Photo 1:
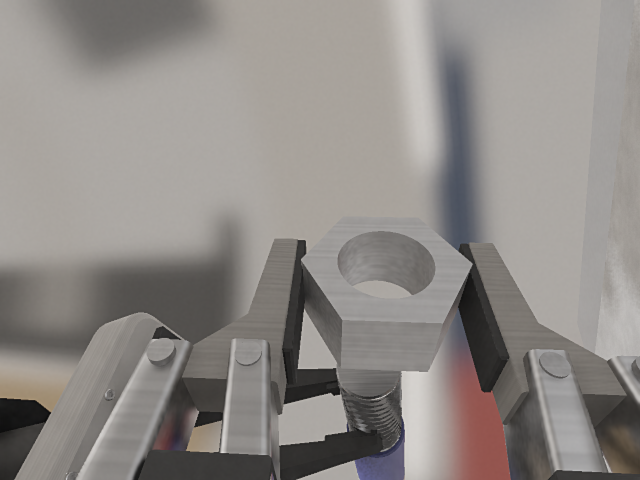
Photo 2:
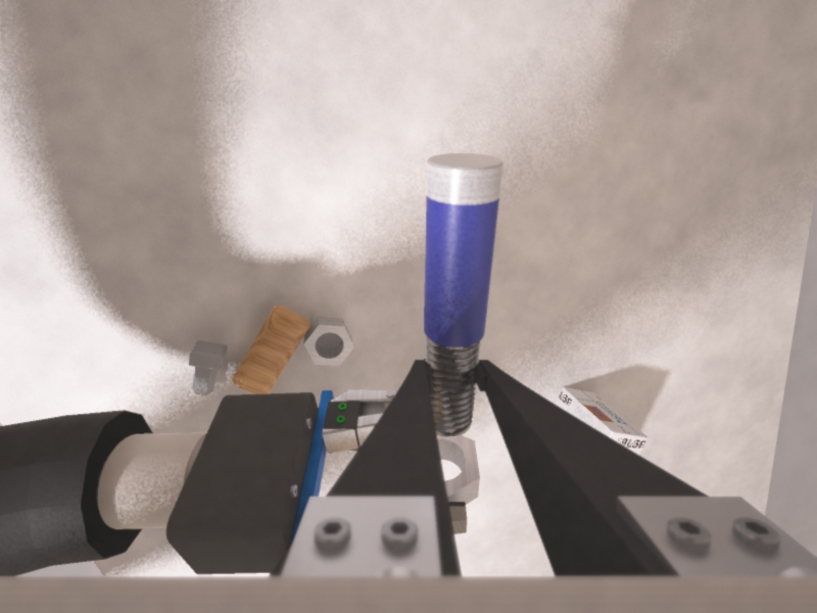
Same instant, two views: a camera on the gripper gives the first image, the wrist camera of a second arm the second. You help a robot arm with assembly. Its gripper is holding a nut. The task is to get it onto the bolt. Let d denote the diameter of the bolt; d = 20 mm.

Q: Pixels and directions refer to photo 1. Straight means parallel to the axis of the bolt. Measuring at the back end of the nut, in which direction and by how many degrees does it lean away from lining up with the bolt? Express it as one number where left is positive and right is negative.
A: -7°

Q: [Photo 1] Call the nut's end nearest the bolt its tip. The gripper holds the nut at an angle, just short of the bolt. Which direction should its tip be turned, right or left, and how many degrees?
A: Right, 7 degrees

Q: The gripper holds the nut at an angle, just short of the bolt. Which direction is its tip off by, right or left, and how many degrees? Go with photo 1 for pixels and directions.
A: Left, 7 degrees

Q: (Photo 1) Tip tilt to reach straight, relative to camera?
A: 3° away from the camera.

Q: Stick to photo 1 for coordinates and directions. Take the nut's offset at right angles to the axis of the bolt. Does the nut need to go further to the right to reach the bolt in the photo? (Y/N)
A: N

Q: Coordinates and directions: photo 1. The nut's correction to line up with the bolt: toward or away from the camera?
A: Away

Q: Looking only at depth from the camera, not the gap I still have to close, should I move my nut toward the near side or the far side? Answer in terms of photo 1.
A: Toward the far side.
